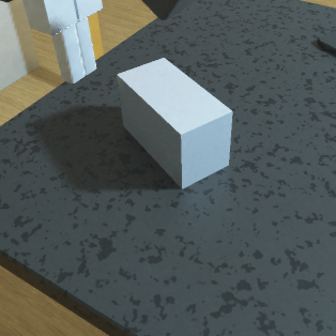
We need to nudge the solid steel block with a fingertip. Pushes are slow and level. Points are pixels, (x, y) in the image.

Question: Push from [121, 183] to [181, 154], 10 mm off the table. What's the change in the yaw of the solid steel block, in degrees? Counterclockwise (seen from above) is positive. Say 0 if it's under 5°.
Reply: 34
